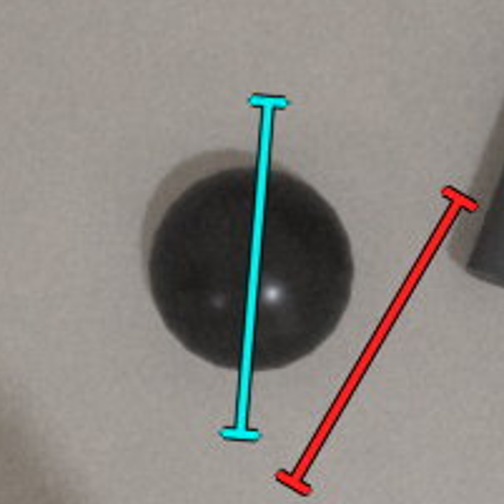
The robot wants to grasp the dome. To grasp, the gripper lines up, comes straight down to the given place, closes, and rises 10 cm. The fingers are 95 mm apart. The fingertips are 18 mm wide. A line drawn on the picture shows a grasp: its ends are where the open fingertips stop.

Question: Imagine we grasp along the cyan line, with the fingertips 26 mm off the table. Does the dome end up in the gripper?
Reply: No.
